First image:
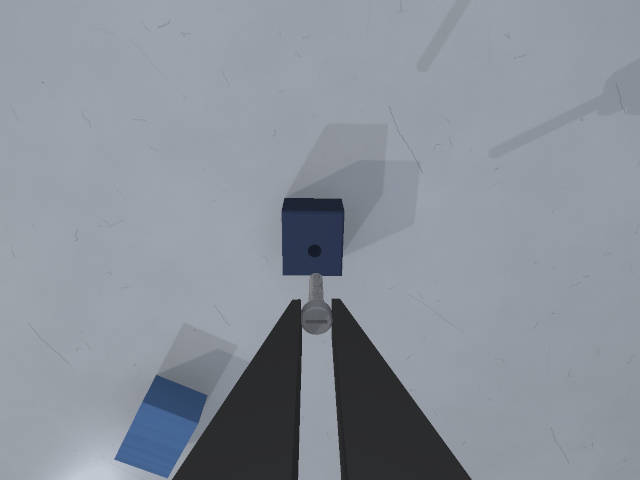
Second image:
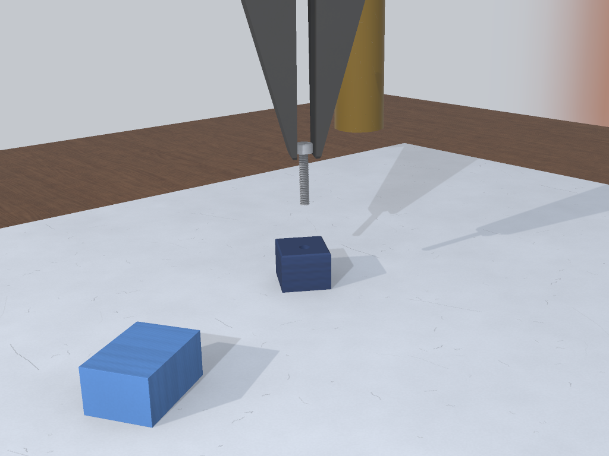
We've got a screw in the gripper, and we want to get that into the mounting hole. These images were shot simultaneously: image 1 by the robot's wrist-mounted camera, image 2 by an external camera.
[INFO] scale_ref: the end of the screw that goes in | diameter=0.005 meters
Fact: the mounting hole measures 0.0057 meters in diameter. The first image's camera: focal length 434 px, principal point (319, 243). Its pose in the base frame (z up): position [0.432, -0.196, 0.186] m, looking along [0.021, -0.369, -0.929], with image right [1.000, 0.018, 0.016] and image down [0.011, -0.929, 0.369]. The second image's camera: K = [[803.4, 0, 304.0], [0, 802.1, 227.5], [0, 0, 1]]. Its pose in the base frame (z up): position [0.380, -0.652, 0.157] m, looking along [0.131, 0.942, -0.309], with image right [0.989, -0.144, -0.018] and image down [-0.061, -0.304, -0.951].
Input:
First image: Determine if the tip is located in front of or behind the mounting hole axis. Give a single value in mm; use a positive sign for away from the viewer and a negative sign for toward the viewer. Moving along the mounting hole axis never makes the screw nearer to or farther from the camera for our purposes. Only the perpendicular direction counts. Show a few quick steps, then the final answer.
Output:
The first image: tip at (315, 278), mounting hole at (314, 251)
The second image: tip at (304, 204), mounting hole at (304, 247)
Let g be the gap along the axis, d the offset away from the first image's camera, and s the offset to the right in the first image
s ≈ 0.3 mm
In the first image it looks 10.1 mm out along the axis: 0.38 g + 0.92 d = 10.1
In the second image it looks 21.6 mm out along the axis: 0.94 g - 0.33 d + 0.06 s = 21.6
Solving: g = 23.4 mm, d = 1.3 mm
=> +1.3
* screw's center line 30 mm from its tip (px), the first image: (316, 319)
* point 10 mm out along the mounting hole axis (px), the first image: (314, 260)
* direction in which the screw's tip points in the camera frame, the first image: [-0.01, -0.33, 0.94]
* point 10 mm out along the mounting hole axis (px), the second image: (304, 228)
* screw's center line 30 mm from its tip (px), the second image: (303, 145)
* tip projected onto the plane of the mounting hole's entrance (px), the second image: (305, 247)
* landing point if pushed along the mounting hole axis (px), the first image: (315, 253)
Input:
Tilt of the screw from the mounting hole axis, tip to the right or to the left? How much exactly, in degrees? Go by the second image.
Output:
0°
